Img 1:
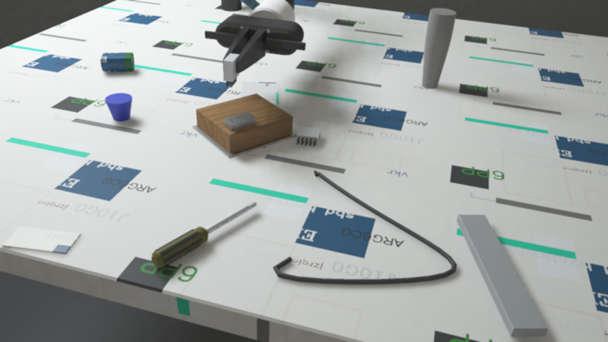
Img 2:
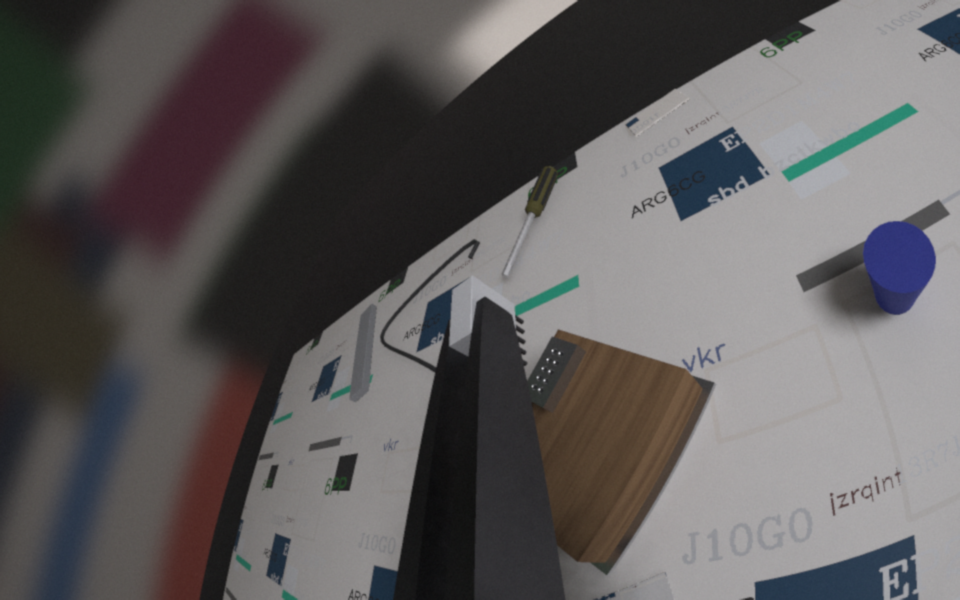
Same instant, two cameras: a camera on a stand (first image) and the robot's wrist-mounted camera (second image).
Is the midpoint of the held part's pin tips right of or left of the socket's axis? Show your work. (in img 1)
Leading end at [231, 84], socket at [239, 118]
Gap along the axis ≈ 37.6 mm
Pushed straight in, it lands at [232, 113]
Its miss has a component of 7.3 px left
Scale that way ≈ 0.85 px/mm
Offset = 7.3 / 0.85 = 8.6 mm
Answer: left
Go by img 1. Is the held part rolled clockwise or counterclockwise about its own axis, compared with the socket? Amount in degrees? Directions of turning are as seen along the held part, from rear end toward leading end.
42° counterclockwise
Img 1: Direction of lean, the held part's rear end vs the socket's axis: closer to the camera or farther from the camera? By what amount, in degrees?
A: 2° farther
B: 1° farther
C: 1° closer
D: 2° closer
A
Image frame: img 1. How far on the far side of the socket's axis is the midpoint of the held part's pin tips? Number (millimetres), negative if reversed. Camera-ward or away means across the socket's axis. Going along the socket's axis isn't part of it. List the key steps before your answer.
Img 1: leading end at [231, 84], socket at [239, 118]
Img 2: leading end at [519, 344], socket at [547, 370]
Let g be the gap along the axis, d the offset away from img 1's camera, and s the offset to the right in img 1
s ≈ -8.6 mm
In img 1 it looks 39.7 mm out along the axis: 0.89 g + 0.45 d = 39.7
In img 2 it looks 15.4 mm out along the axis: 0.71 g - 0.64 d + 0.29 s = 15.4
Solving: g = 37.6 mm, d = 13.8 mm
Answer: 13.8
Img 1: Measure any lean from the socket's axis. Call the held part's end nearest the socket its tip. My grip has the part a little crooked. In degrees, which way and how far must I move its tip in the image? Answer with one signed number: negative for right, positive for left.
-2°
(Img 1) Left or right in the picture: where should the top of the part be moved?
Left
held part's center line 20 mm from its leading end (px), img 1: [231, 67]
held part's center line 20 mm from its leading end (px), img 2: [484, 323]
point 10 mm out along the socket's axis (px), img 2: [535, 362]
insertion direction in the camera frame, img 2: [0.70, 0.50, 0.51]
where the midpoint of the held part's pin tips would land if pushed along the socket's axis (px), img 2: [570, 379]
